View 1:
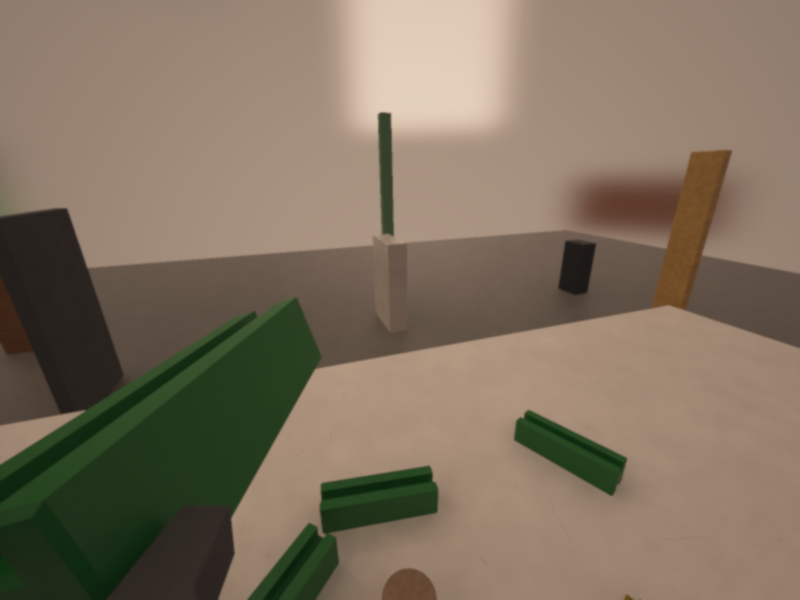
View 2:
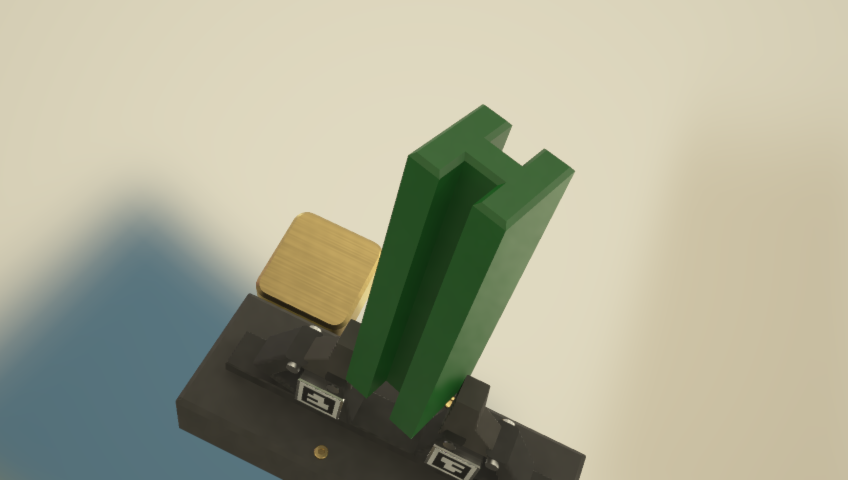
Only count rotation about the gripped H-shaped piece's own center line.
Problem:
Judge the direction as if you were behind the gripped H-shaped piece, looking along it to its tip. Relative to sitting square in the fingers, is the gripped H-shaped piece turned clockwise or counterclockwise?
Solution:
counterclockwise

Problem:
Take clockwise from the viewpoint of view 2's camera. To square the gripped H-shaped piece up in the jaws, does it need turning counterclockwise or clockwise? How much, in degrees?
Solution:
counterclockwise, 18°

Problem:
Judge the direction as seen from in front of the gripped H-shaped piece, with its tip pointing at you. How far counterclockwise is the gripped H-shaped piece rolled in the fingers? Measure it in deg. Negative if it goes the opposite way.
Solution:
-18

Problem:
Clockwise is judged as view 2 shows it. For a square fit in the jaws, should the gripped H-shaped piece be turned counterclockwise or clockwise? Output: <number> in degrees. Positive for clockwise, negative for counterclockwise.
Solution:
-18
